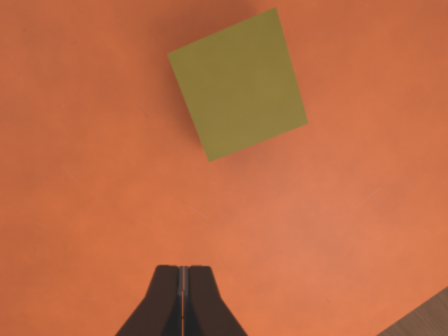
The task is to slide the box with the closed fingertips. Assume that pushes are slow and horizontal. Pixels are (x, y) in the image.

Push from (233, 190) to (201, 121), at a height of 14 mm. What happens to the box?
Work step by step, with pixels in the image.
In the image, it goes mostly up.
The center of mass is at (236, 89).
The push's line passes left of the center of mass.
Pushing up, left of the center of mass, turns it clockwise.
Answer: It slides, and turns clockwise by about 30° (seen from above).
